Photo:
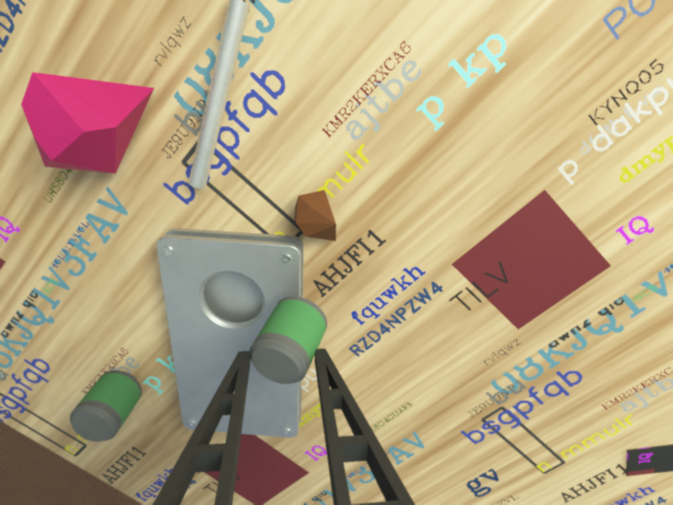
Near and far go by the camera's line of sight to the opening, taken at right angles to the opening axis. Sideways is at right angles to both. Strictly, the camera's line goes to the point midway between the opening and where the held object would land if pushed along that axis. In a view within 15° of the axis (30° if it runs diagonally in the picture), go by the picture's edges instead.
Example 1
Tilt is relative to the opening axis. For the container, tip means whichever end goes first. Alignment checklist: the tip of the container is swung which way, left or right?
right
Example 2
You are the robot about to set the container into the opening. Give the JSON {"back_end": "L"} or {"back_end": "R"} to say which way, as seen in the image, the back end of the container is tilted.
{"back_end": "L"}
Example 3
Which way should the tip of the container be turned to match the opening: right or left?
Left
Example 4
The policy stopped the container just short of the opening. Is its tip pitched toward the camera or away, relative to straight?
Its tip is pitched toward the camera.
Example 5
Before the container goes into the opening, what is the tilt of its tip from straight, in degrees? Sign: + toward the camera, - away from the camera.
+15°
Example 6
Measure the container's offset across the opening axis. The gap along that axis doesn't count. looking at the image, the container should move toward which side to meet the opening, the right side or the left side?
the left side
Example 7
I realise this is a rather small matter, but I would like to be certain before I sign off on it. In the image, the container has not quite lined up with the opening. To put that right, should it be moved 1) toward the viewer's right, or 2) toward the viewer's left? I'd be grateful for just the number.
2
